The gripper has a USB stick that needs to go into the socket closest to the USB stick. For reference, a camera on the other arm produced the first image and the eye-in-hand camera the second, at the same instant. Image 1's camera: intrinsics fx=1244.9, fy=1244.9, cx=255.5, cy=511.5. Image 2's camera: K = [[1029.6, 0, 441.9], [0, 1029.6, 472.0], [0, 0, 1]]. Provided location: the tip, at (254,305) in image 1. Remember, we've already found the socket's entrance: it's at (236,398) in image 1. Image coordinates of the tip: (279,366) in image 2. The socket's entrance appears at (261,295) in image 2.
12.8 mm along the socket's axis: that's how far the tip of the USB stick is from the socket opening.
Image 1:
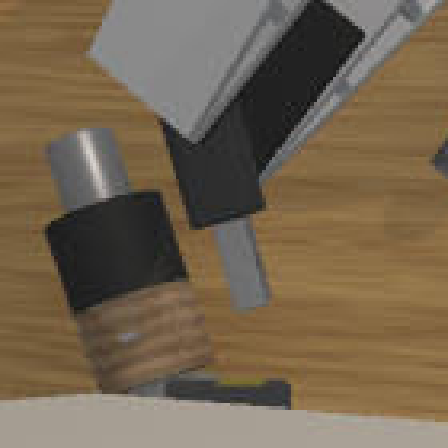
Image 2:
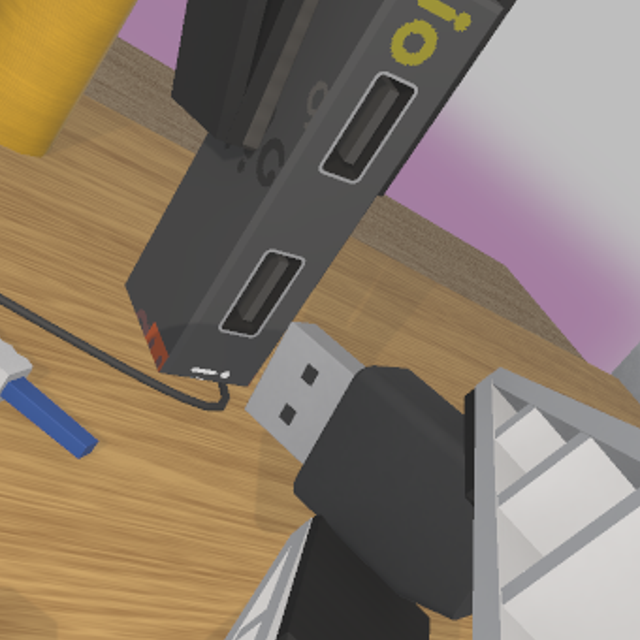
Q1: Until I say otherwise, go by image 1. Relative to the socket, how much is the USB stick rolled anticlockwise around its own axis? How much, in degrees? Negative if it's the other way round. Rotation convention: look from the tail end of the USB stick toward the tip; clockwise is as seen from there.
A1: -5.2
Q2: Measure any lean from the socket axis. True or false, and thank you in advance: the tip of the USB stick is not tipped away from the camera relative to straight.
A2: False
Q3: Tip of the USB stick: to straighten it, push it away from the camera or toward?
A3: Toward
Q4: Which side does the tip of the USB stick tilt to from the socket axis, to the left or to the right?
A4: Right
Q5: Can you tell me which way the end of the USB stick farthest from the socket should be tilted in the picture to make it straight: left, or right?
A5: Right
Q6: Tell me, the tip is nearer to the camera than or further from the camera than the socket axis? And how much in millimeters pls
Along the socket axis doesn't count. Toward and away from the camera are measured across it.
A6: 0.0 mm
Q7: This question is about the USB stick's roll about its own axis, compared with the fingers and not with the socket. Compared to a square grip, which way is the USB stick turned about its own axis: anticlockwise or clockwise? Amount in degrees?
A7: 11.4° anticlockwise
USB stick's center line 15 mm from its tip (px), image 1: (224,198)
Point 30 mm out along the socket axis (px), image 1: (236,180)
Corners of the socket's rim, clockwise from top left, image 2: (268,250), (304,260), (254,335), (219,328)
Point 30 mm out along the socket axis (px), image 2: (352,482)
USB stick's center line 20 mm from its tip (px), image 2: (398,473)
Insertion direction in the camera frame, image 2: [-0.41, -0.75, 0.51]
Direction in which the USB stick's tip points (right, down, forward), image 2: [-0.69, -0.61, 0.39]
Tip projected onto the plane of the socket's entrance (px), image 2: (243,291)
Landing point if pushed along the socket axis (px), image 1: (254,398)
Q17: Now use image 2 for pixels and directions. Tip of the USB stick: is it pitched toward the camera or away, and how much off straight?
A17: Toward, 4.5°
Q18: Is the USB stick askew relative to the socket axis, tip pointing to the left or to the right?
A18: Left
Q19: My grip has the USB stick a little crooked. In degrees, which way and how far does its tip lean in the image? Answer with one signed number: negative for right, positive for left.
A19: 19.0°
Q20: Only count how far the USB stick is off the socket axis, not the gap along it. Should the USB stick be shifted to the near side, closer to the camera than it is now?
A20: No
